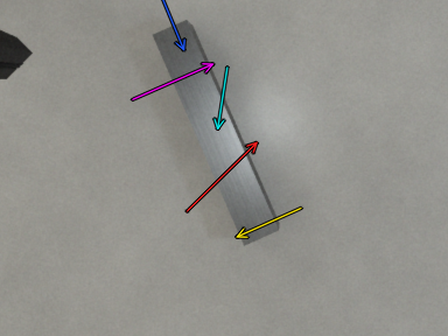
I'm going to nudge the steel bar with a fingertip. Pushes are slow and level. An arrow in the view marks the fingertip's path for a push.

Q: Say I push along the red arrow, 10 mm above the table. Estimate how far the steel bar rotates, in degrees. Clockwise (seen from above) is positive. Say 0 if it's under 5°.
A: -30
